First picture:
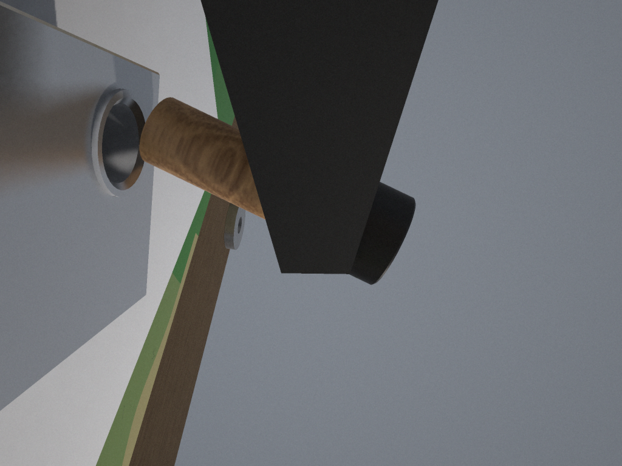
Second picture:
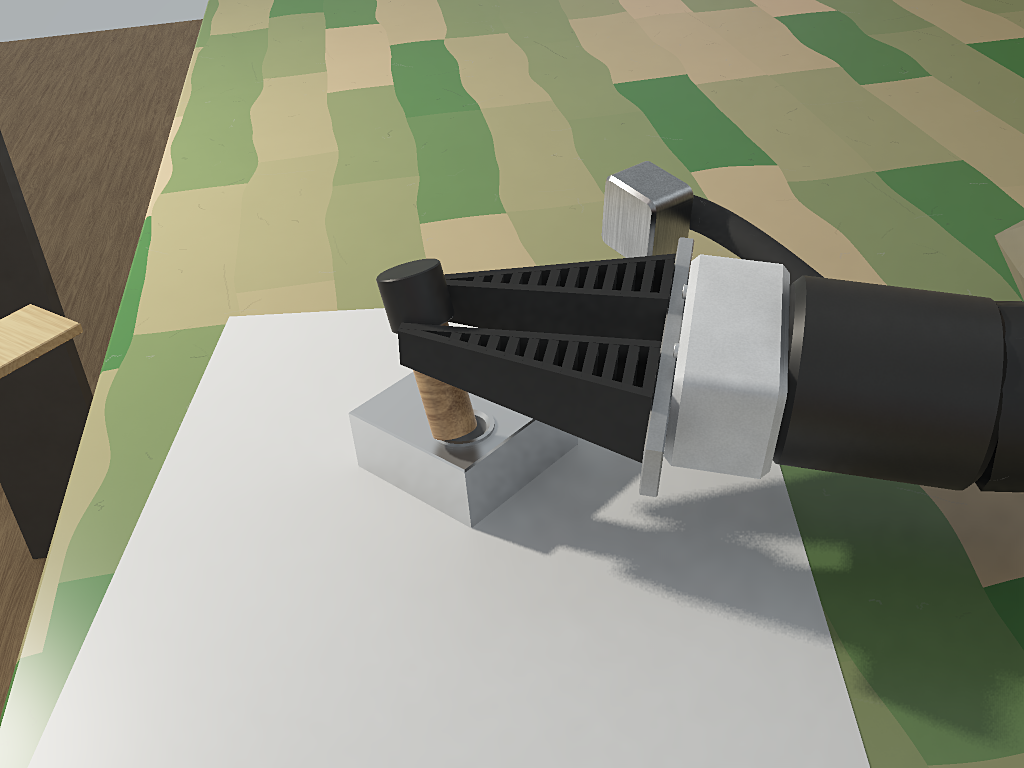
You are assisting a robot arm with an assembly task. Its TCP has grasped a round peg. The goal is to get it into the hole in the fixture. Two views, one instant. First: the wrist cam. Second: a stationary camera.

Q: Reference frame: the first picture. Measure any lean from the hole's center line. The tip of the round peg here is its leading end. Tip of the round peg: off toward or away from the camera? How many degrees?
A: Away, 3°
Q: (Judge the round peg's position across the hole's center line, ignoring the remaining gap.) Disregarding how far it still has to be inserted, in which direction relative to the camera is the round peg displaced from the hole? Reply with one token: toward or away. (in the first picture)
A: away
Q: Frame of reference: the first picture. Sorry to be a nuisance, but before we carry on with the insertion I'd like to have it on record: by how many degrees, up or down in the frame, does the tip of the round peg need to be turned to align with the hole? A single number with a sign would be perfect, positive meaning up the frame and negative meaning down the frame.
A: -17°
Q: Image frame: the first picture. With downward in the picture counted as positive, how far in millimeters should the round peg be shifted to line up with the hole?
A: +4 mm
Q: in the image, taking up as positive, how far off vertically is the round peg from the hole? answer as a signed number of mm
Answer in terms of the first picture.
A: +4 mm
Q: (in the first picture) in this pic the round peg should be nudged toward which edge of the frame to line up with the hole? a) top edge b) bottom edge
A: b
